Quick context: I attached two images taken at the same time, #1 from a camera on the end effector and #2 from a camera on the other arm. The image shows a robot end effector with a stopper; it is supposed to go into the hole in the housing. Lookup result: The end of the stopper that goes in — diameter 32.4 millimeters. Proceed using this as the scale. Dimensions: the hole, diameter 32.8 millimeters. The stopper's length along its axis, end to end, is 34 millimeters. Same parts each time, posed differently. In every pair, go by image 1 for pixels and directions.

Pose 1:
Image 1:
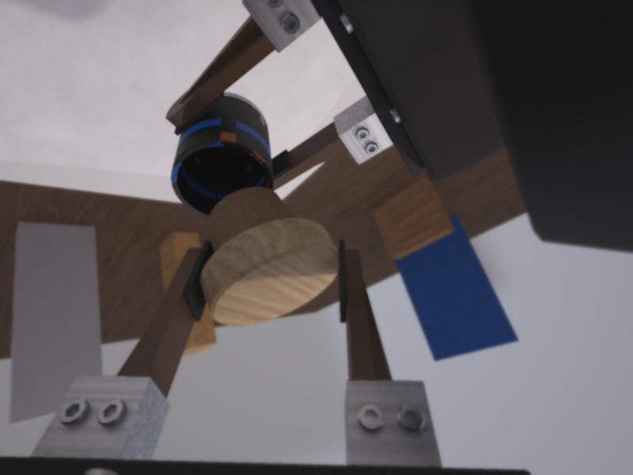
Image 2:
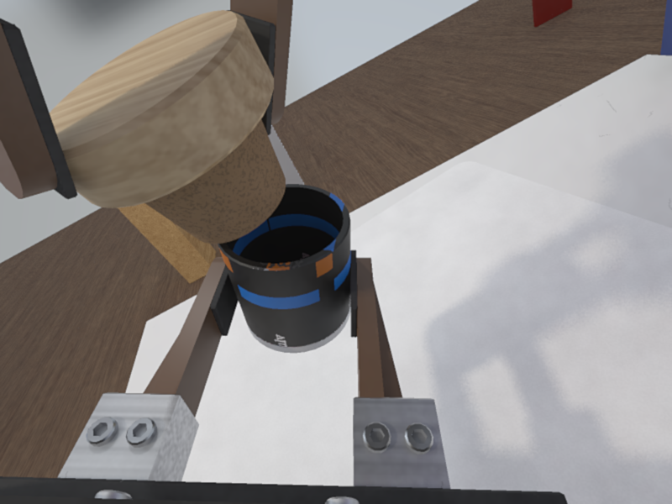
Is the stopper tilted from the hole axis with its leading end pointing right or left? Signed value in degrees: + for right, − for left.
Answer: -19
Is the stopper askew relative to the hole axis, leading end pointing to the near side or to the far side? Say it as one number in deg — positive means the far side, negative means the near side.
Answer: -7
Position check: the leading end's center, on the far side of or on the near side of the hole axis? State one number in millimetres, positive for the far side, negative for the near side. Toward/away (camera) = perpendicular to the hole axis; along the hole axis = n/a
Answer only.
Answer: +7.2

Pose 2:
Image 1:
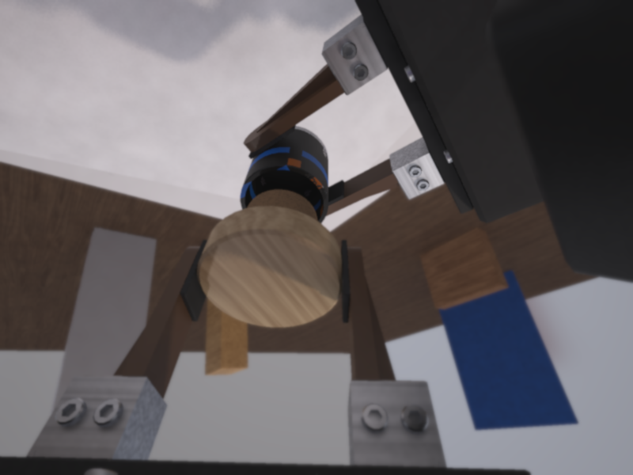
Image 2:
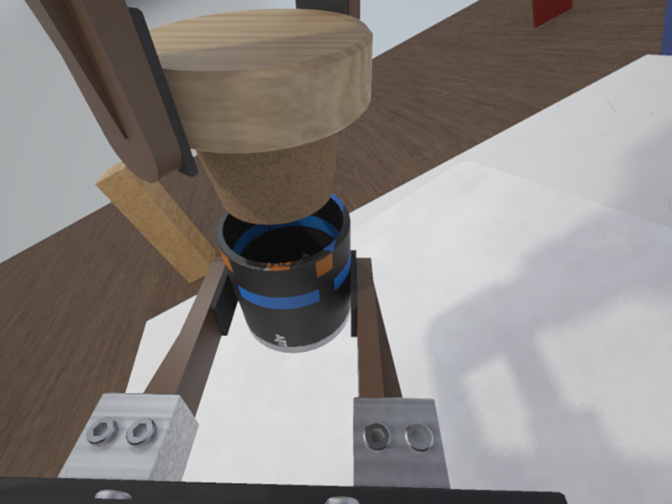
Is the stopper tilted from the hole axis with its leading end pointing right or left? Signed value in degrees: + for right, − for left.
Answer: 0
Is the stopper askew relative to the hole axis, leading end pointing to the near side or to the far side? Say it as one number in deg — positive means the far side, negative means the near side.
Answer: 0
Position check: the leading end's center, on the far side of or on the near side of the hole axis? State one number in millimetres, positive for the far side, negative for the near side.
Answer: 0.0

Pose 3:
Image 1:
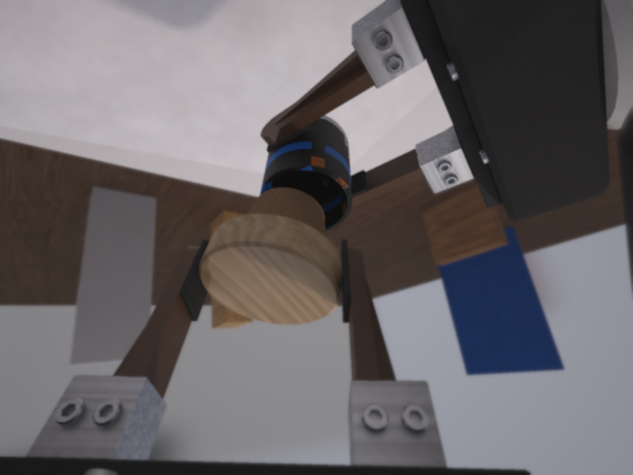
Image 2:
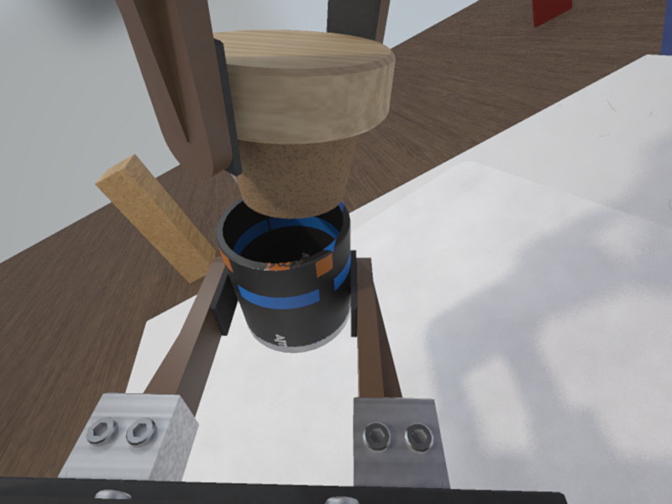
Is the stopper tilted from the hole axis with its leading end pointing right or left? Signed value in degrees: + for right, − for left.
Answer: +7
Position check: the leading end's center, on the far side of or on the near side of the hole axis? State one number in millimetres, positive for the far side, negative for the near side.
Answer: +1.4

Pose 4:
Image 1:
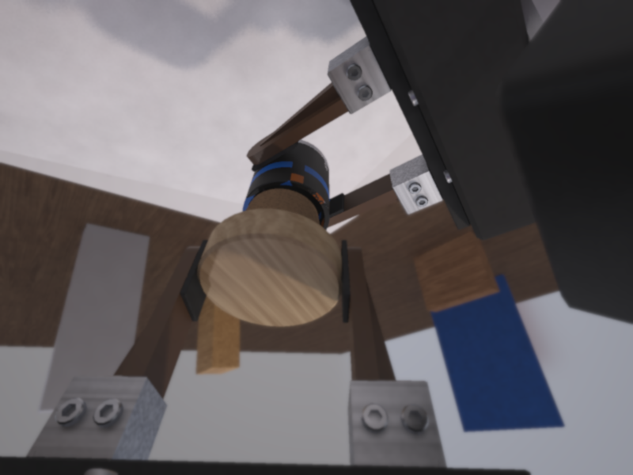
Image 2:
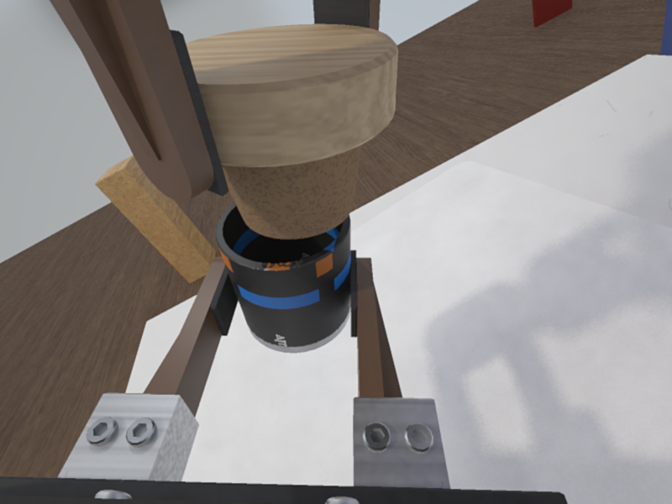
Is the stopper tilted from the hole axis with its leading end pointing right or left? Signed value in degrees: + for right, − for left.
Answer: +1
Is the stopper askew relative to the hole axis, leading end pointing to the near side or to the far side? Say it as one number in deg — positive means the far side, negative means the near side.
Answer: -3
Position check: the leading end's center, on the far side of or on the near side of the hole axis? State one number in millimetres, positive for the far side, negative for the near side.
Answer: -6.1

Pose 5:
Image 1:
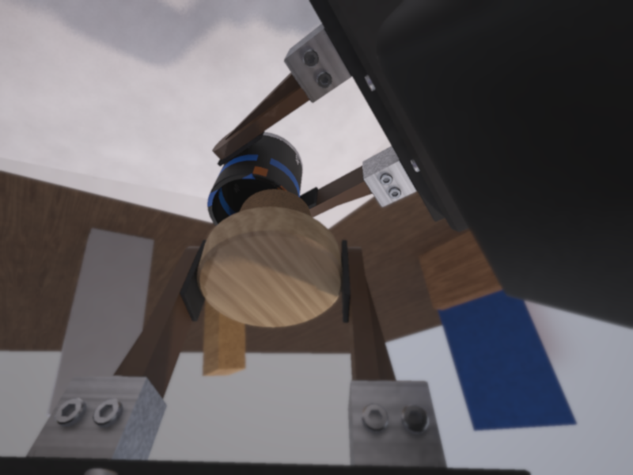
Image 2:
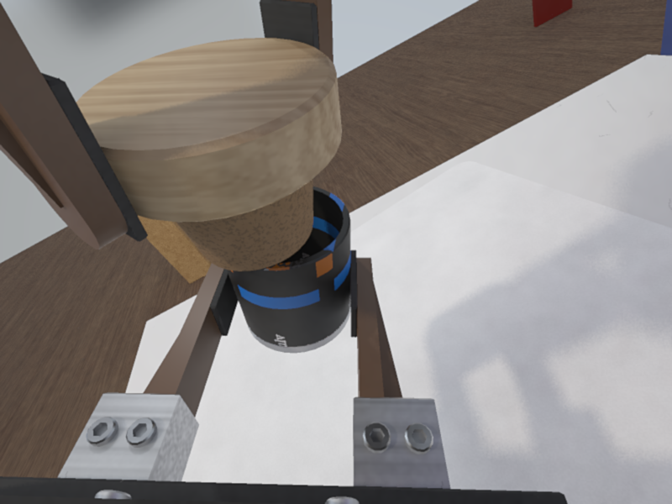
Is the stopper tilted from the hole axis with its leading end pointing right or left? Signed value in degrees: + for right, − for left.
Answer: -5
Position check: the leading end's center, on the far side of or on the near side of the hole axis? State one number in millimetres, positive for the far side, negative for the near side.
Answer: -4.5

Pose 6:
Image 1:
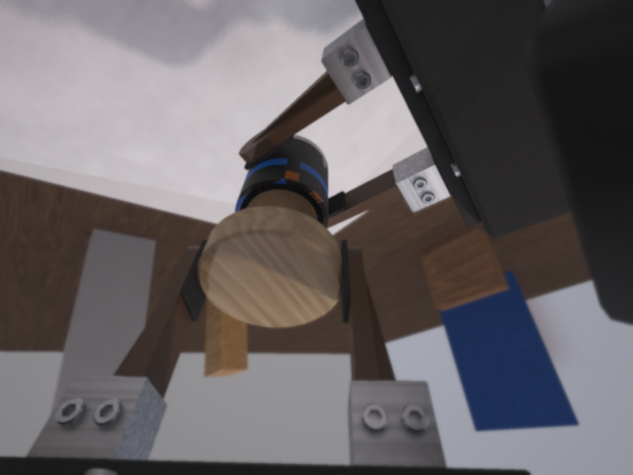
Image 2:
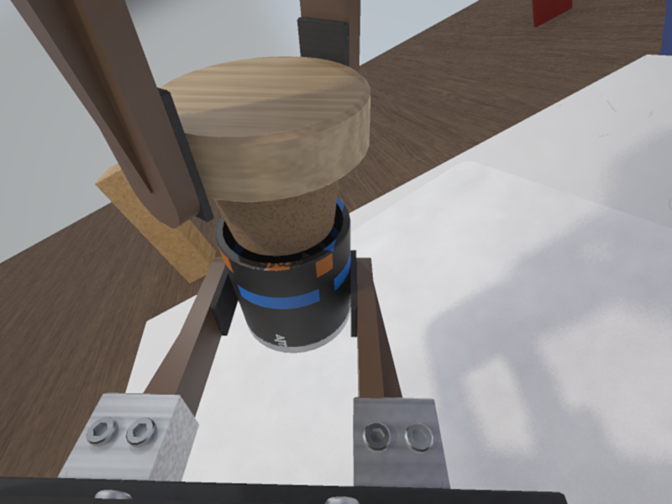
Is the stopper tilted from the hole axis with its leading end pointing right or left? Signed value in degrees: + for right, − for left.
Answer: 0
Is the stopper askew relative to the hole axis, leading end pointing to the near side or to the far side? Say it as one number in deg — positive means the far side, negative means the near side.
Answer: 0
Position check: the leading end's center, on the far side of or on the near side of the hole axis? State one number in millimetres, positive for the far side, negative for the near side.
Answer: 0.0
